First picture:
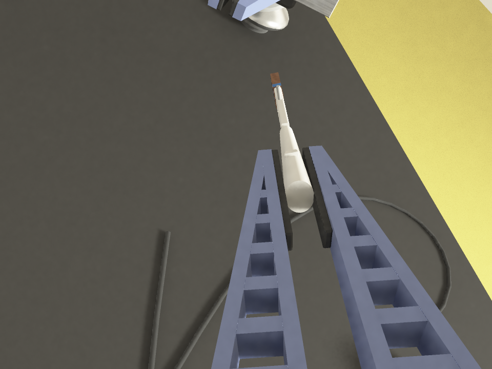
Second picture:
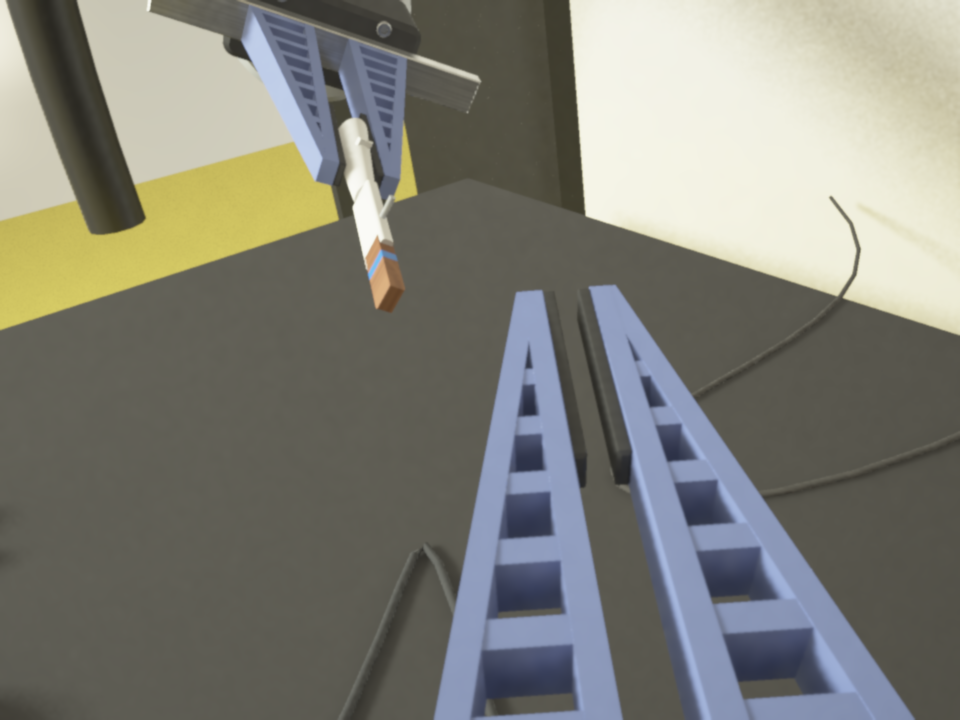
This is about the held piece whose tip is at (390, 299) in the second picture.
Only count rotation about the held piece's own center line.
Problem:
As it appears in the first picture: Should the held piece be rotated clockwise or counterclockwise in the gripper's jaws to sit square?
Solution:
clockwise

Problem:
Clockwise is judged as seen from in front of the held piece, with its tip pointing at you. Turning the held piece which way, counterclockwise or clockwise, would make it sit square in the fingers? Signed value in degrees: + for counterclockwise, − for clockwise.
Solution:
7

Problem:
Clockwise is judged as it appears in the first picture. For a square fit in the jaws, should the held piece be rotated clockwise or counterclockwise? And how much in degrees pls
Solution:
clockwise, 7 degrees
